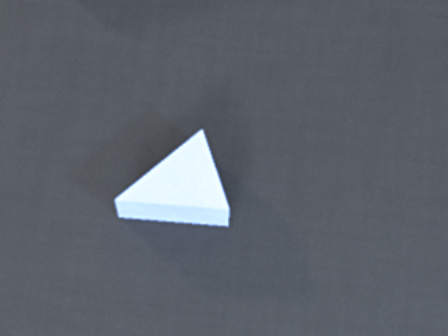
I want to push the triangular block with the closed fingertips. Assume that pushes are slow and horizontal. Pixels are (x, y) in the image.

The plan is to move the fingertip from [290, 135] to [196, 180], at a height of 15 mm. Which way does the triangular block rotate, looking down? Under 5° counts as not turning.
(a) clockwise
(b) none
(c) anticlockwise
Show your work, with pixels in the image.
In the image, it goes mostly left.
The center of mass is at [182, 188].
The push's line passes through the center of mass.
Pushing left, through the center of mass, slides it with almost no turn.
Answer: b
